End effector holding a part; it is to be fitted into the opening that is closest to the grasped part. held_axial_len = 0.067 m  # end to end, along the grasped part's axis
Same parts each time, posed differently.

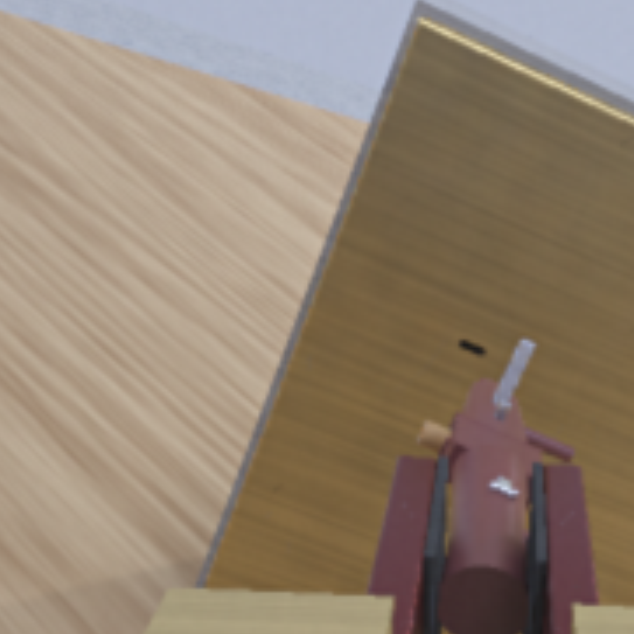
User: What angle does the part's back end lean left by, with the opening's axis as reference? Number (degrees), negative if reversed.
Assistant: 0
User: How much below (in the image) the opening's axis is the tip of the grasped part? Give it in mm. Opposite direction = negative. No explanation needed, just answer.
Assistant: -1.1

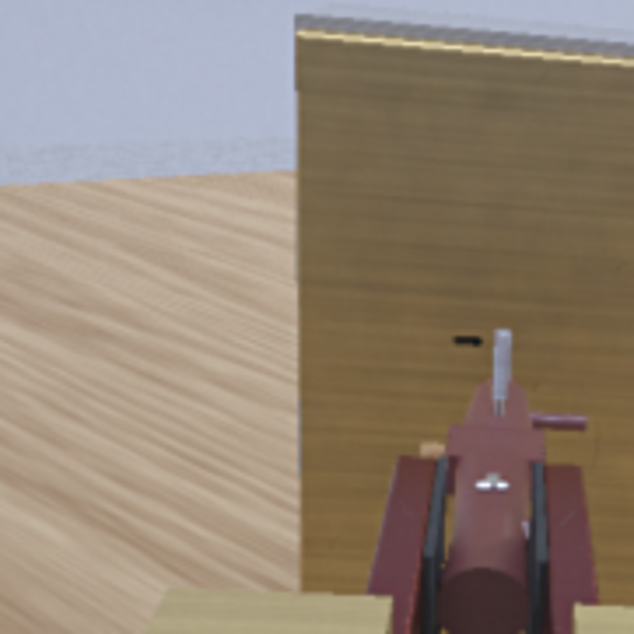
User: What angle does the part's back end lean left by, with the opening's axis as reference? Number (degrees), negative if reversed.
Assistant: 0
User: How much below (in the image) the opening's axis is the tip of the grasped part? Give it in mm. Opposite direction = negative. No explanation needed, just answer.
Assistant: 1.6

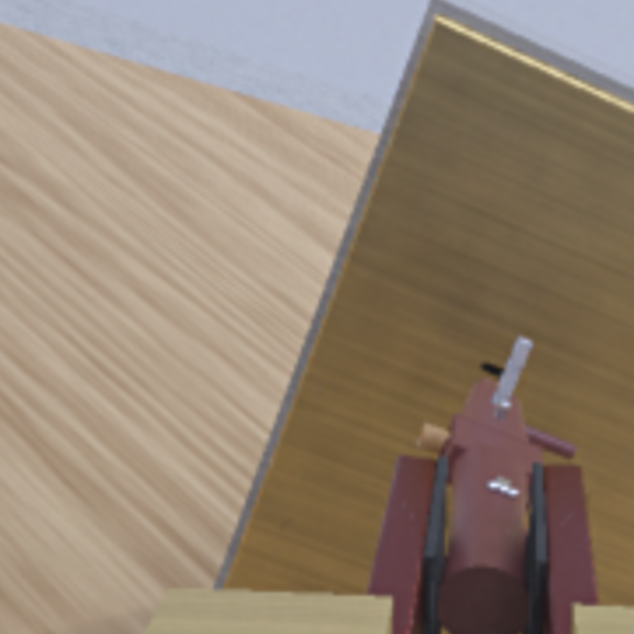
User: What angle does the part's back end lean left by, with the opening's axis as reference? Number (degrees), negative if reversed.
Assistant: 0
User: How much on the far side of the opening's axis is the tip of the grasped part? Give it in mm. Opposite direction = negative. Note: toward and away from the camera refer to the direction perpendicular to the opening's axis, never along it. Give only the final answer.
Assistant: -0.1

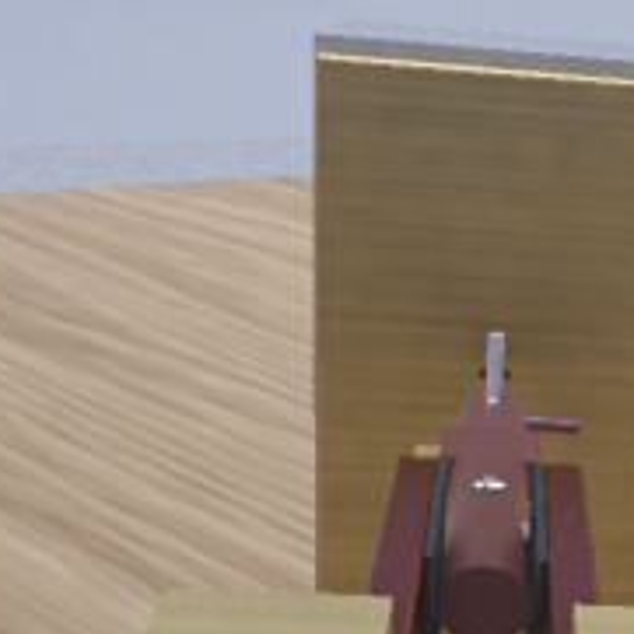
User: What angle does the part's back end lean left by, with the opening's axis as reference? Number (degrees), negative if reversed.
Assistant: 0
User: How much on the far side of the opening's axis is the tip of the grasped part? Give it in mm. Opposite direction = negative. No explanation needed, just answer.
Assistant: 0.0

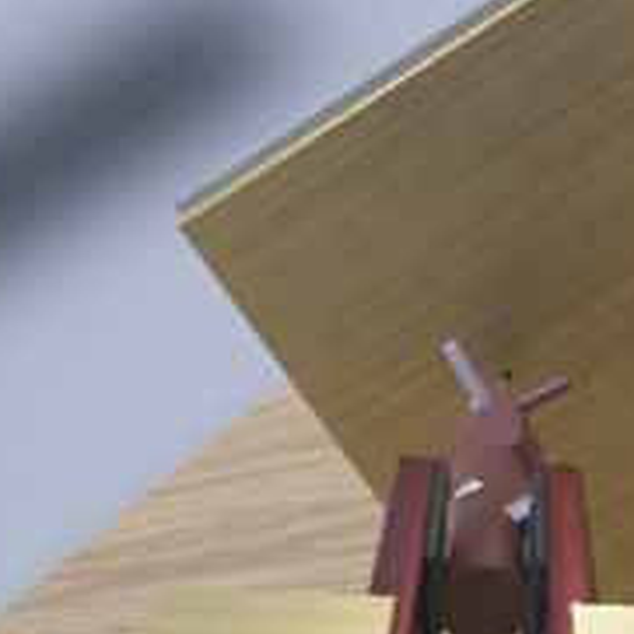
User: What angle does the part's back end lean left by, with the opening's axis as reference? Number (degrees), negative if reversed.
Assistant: 0
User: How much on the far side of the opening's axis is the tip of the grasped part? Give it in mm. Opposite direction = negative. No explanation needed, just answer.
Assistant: -0.9
